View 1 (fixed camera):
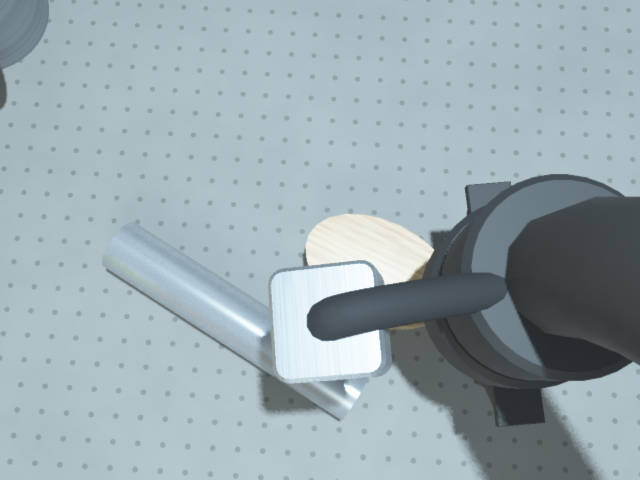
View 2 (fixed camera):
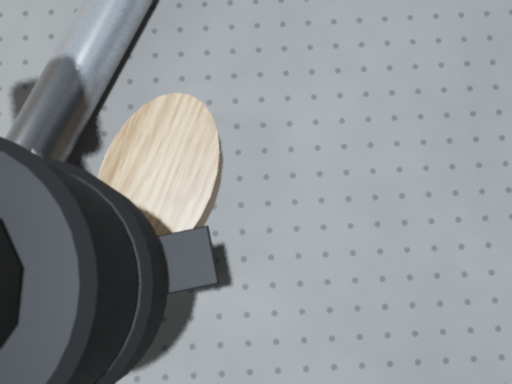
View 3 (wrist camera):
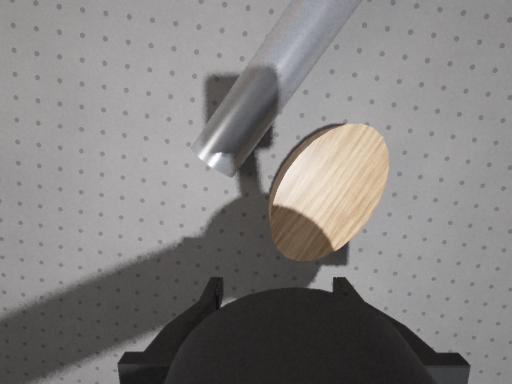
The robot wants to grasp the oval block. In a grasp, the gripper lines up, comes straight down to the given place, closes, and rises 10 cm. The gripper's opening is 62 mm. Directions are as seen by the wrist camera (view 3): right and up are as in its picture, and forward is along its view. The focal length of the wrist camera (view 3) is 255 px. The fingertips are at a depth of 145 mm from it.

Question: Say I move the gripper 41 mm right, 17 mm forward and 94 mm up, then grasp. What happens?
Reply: A finger catches its edge, and pushes it aside.

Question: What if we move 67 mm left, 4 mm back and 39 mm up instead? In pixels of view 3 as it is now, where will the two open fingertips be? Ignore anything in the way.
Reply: (102, 218) and (213, 218)

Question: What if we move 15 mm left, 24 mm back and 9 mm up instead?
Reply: (185, 284) and (315, 284)

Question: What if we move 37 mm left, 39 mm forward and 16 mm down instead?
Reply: (180, 288) and (265, 288)
